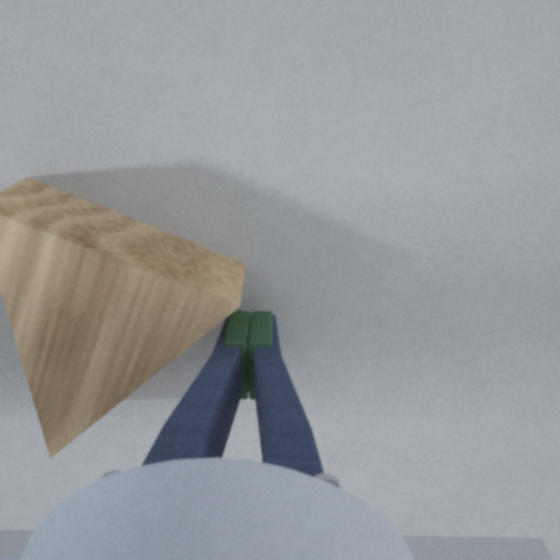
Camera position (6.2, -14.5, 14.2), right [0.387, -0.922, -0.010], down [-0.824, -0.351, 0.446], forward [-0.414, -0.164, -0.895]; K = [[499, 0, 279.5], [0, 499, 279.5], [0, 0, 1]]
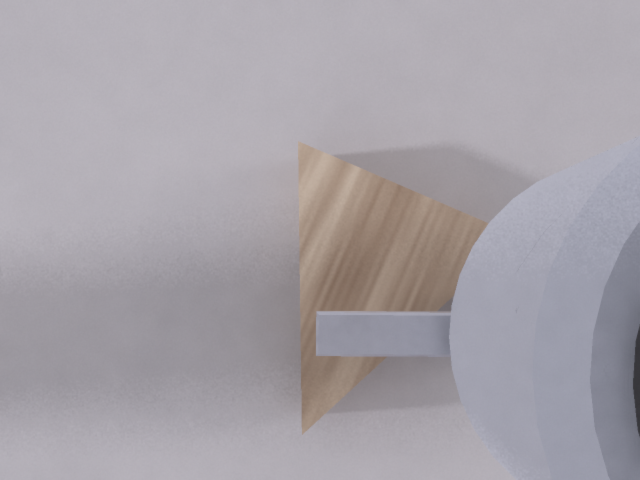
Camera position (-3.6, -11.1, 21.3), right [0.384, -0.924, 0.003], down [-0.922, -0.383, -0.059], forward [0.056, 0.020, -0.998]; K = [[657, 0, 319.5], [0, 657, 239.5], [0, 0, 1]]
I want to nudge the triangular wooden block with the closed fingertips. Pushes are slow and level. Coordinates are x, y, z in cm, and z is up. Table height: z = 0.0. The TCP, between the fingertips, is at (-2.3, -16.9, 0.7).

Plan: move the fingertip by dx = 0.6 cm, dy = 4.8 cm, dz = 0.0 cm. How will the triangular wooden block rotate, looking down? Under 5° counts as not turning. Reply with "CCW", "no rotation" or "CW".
CCW
